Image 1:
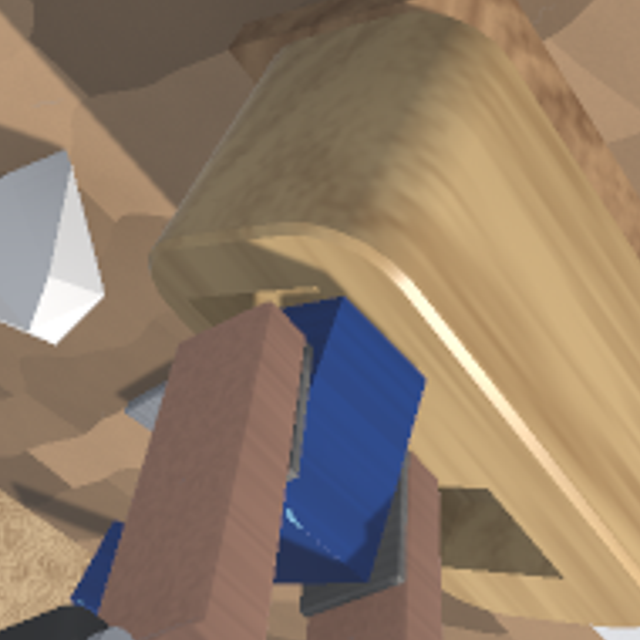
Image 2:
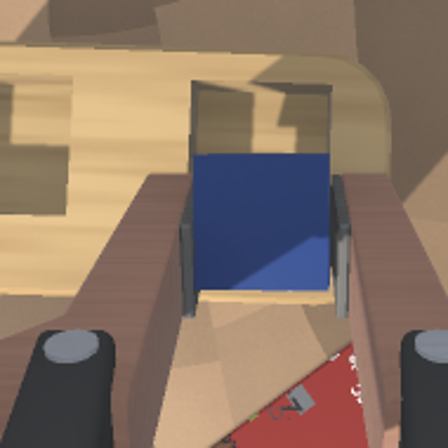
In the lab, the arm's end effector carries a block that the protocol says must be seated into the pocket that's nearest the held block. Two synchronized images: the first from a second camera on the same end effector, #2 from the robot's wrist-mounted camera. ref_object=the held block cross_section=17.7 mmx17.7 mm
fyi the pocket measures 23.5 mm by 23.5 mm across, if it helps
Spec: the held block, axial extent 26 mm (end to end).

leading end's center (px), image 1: [331, 348]
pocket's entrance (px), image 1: [299, 350]
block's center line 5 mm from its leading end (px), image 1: [319, 382]
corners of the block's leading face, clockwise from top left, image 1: [236, 317], [343, 295], [426, 379], [320, 394]
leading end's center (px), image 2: [275, 207]
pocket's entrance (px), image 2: [259, 152]
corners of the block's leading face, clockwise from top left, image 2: [221, 153], [330, 153], [330, 262], [221, 261]
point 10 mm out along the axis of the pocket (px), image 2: [257, 146]
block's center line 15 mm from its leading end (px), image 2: [268, 215]
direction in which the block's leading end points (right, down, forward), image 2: [0.07, -0.02, 1.00]
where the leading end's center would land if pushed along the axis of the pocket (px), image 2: [275, 207]
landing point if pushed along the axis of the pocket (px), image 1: [338, 332]

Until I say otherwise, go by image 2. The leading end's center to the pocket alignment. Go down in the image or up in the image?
up

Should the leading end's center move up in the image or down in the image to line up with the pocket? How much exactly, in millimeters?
9 mm up

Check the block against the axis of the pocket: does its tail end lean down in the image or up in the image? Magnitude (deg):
5 deg down

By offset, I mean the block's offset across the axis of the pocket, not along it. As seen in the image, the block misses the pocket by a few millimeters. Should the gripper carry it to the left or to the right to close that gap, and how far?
To the left, 3 mm

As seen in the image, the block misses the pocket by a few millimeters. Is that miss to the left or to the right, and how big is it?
To the right, 3 mm

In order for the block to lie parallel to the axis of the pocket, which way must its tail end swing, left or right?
right

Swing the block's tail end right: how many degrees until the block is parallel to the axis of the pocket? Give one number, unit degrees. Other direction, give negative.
+4

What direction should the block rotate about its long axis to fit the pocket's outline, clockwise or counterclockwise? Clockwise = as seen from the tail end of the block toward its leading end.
clockwise
